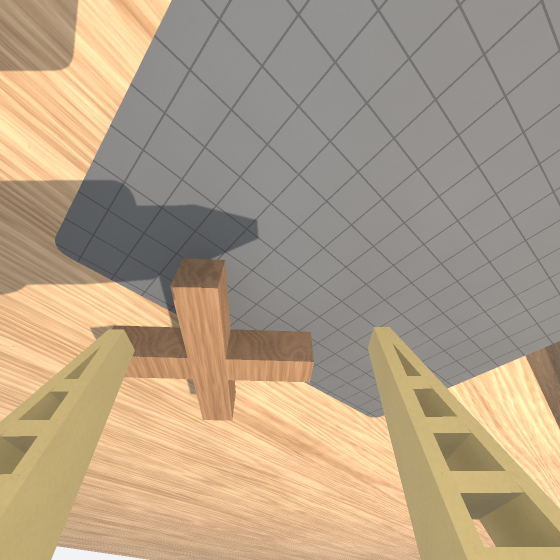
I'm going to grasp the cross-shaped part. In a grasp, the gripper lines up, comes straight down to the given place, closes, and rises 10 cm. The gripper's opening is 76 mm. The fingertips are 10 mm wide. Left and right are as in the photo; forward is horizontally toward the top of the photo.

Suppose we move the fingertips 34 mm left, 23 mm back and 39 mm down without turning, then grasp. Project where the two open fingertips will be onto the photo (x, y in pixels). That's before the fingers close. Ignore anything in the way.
(108, 305) and (269, 304)

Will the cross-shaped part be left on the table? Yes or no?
Yes

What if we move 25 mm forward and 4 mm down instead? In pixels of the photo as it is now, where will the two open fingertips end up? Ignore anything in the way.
(106, 269) and (384, 266)

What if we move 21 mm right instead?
(196, 340) and (437, 337)

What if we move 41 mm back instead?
(163, 405) and (350, 404)

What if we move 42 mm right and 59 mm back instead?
(266, 425) and (438, 423)
